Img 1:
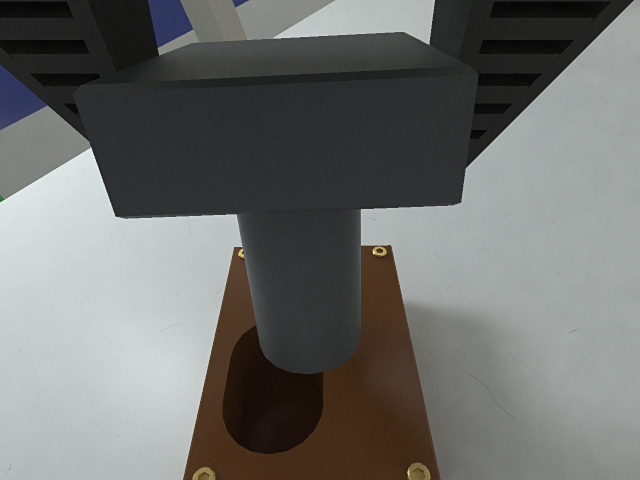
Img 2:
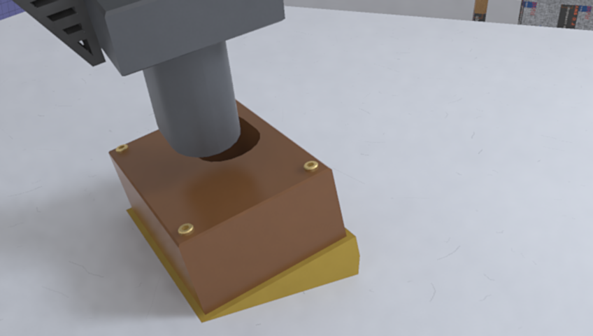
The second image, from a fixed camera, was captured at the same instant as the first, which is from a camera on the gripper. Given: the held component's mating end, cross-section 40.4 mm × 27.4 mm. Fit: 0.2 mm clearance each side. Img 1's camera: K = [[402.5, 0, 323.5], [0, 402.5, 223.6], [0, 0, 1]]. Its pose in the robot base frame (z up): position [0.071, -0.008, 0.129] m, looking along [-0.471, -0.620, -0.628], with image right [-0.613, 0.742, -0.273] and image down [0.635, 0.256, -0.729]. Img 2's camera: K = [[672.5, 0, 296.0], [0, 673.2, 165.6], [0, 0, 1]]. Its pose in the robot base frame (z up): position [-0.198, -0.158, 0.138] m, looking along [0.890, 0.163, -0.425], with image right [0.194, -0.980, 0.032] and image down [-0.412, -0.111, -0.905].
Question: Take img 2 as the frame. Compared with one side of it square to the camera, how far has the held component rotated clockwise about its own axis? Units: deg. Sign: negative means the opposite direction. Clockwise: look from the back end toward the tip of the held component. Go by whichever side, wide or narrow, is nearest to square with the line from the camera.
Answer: -17
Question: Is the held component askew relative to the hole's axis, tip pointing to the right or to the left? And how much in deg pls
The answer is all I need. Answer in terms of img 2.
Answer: 5° left
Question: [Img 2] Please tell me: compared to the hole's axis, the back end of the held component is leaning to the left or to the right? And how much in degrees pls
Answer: 5° right
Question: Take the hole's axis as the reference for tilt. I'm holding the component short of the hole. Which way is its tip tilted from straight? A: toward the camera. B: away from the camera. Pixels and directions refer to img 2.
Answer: B
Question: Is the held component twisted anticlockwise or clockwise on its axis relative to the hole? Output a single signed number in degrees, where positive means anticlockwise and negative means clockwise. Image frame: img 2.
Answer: -1
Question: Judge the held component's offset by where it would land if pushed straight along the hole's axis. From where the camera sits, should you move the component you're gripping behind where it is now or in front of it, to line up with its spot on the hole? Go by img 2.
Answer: Behind
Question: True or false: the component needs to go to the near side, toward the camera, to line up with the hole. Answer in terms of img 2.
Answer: False
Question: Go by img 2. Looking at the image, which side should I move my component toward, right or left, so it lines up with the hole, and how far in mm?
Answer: Right, 7.5 mm
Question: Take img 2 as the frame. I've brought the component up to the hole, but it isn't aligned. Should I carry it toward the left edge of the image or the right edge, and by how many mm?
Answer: The right edge, 7.5 mm
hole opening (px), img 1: (275, 377)
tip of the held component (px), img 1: (311, 315)
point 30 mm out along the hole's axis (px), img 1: (265, 313)
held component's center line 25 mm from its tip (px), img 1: (304, 241)
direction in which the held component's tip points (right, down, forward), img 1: [0.05, 0.87, 0.50]
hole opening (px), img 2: (221, 137)
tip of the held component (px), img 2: (197, 125)
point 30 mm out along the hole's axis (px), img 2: (200, 73)
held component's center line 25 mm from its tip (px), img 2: (186, 71)
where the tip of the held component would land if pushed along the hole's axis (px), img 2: (208, 157)
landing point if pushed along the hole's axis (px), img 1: (312, 345)
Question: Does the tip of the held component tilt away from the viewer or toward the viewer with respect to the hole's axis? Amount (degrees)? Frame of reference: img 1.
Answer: 11° toward
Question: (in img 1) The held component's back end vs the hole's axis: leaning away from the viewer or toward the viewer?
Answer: away
